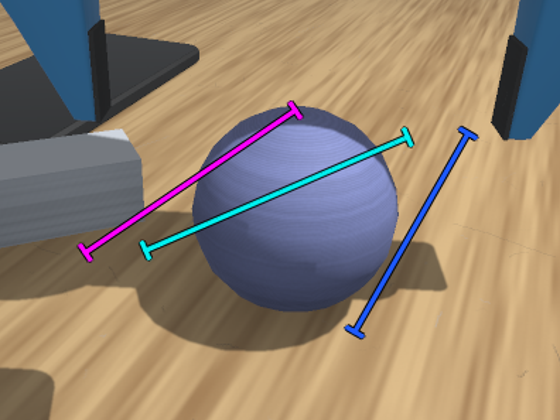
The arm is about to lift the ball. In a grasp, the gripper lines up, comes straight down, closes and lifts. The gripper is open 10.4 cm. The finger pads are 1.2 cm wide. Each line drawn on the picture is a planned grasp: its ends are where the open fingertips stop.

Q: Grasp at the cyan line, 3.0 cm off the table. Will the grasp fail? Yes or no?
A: No
